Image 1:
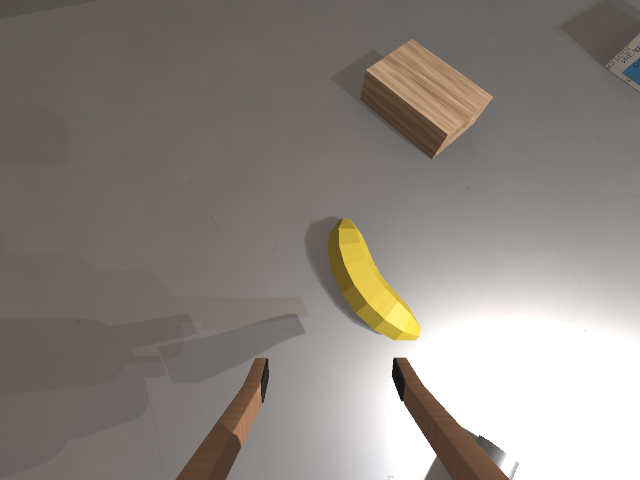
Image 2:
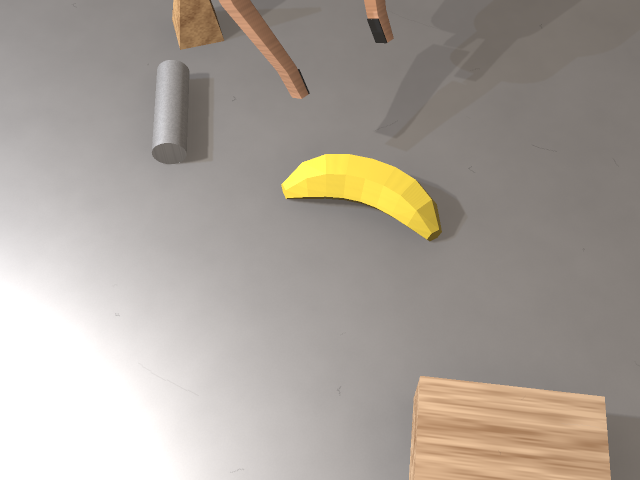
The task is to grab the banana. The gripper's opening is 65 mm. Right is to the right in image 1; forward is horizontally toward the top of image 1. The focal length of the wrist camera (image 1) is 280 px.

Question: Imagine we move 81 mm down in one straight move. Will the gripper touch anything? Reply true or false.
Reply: true

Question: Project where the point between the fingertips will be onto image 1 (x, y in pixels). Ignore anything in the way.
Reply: [324, 358]
